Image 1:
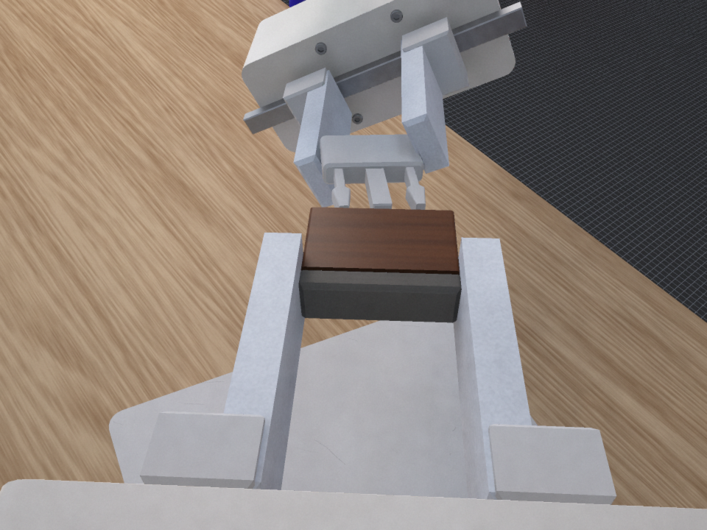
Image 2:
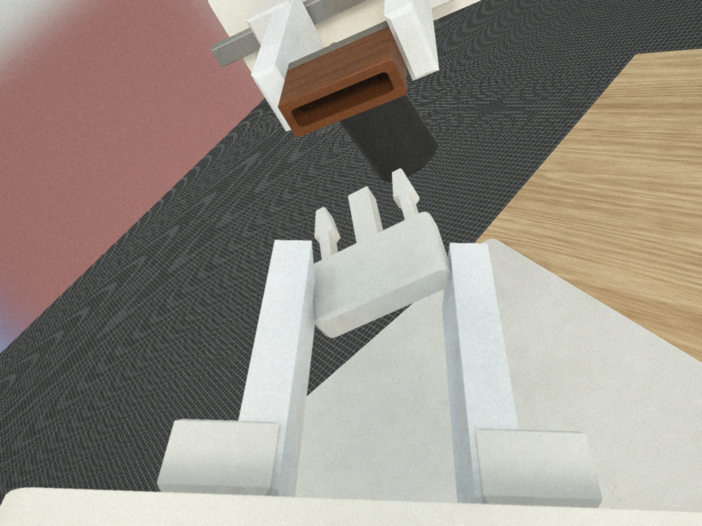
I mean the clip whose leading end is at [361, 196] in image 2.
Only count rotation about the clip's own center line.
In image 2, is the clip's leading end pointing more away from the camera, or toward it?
Away

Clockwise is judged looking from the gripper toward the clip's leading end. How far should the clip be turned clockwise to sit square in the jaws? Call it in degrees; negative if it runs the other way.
27

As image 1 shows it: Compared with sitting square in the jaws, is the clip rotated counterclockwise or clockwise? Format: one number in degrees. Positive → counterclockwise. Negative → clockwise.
-27

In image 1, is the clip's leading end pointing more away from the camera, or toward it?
Toward
